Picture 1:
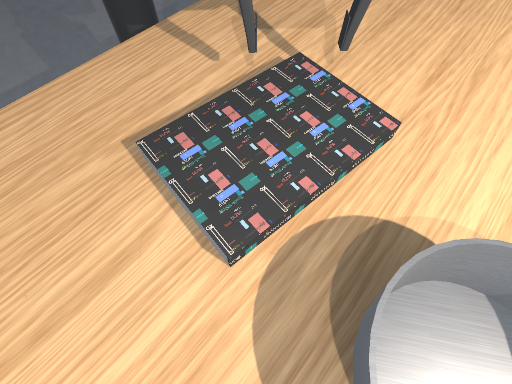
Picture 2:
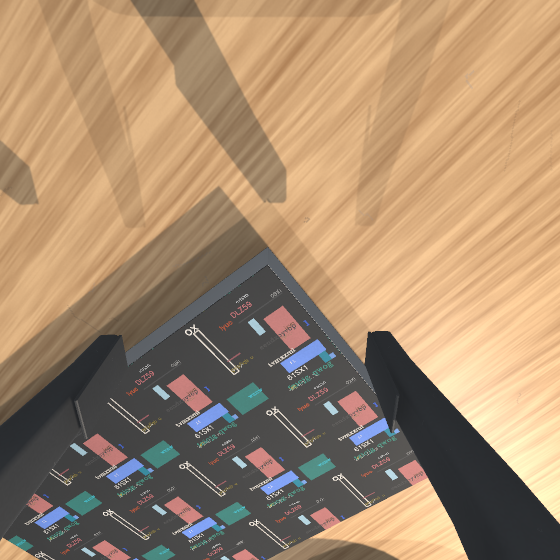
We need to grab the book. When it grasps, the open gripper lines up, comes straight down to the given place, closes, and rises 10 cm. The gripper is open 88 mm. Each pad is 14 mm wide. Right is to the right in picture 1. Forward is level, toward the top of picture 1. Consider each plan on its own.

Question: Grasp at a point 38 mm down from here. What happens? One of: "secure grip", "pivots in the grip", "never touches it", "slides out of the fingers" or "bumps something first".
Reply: slides out of the fingers

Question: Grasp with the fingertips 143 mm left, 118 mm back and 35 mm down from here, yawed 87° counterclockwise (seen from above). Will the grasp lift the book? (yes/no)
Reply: no

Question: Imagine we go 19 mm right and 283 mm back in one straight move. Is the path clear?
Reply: No.

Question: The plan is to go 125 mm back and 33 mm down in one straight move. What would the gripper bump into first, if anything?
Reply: The book
